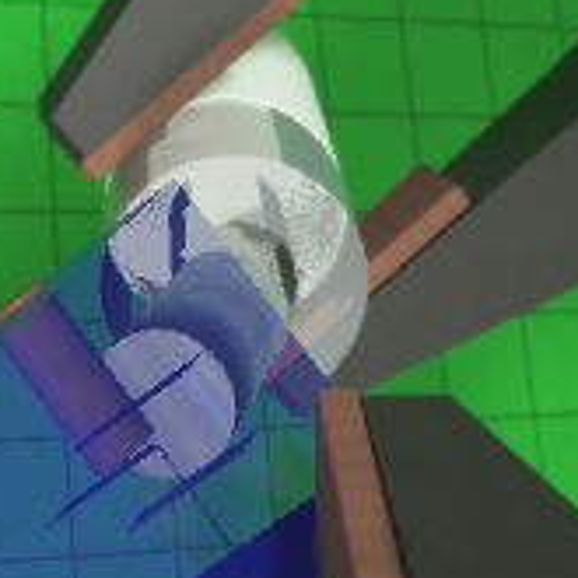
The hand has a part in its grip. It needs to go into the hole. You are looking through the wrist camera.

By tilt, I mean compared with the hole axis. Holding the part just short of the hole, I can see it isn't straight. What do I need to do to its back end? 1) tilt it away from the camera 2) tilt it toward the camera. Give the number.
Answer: 1
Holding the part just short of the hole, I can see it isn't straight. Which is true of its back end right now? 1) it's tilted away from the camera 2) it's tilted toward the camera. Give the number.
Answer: 2
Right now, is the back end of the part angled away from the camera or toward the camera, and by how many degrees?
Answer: Toward the camera, 7 degrees
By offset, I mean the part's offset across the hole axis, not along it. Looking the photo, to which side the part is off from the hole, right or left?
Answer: Left
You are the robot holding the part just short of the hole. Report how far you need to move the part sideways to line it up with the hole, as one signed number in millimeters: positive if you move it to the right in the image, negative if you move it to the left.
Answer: +0.7 mm
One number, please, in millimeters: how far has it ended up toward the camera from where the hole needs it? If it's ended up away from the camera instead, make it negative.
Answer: +6.2 mm
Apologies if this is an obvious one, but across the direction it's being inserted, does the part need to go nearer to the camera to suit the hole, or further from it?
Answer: further
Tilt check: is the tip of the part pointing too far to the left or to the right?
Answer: right
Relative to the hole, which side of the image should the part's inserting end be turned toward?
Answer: Left
